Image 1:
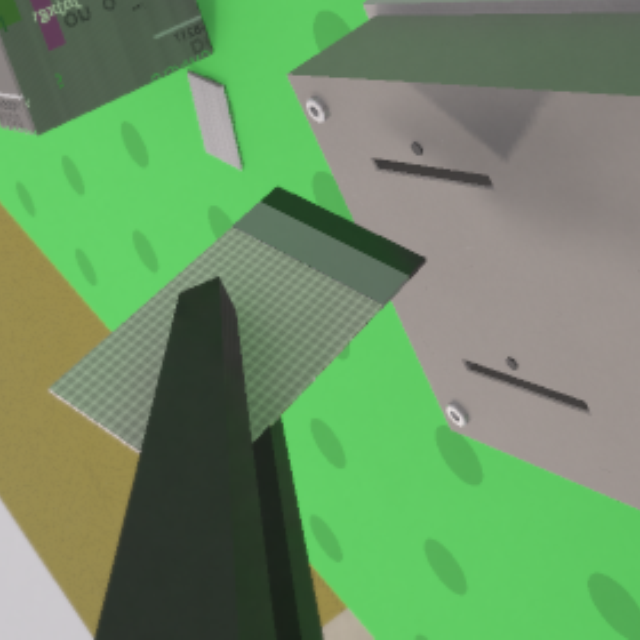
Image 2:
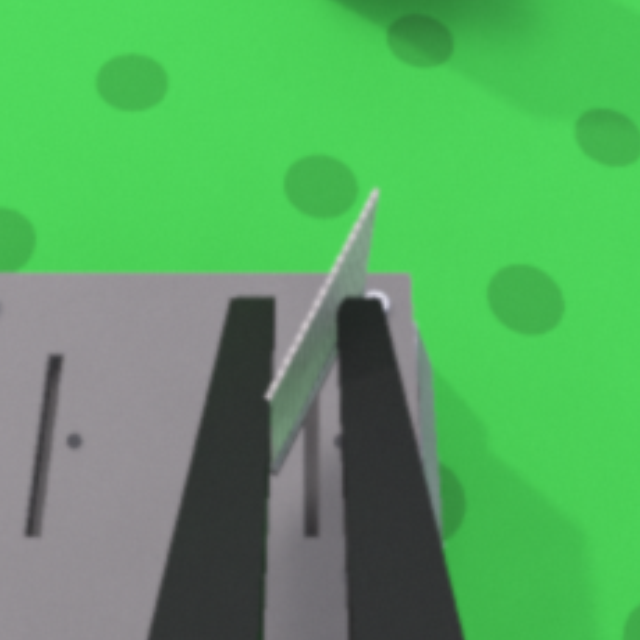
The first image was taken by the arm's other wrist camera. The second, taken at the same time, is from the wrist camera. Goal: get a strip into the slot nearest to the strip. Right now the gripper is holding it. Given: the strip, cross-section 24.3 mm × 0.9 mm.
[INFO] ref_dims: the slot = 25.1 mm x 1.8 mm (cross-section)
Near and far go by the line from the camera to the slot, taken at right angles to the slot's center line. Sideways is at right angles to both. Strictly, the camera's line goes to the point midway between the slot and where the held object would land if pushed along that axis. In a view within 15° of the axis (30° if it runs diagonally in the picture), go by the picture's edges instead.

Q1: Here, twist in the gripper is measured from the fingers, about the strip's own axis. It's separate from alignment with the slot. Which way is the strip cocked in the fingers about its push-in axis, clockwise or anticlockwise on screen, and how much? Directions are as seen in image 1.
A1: clockwise, 27°
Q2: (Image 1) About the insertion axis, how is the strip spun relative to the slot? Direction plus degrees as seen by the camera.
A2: CW 27°
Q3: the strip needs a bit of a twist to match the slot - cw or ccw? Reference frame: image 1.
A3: ccw
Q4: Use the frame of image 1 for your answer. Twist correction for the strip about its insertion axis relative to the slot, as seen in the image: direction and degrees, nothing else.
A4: counterclockwise 27°
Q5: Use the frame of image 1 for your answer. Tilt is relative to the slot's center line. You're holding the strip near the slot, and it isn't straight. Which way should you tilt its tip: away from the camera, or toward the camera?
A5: toward
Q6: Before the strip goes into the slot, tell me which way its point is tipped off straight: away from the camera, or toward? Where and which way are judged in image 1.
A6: Away
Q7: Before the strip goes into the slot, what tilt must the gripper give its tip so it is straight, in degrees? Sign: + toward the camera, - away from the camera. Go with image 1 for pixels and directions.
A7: +11°
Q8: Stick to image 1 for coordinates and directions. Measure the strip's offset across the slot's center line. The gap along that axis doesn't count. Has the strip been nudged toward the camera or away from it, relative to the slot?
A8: Away from it
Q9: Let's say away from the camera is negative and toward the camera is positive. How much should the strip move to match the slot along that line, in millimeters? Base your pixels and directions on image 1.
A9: +0.8 mm
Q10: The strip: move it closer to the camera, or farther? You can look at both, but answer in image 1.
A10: Closer
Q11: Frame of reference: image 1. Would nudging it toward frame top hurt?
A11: Yes
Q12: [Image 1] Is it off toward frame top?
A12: Yes
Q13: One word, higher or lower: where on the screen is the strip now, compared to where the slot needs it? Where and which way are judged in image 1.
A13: higher
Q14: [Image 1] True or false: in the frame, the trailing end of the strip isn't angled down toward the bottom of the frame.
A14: False
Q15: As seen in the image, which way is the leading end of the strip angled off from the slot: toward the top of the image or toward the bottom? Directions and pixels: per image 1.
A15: top
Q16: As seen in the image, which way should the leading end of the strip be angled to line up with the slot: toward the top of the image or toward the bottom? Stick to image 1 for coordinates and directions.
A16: bottom
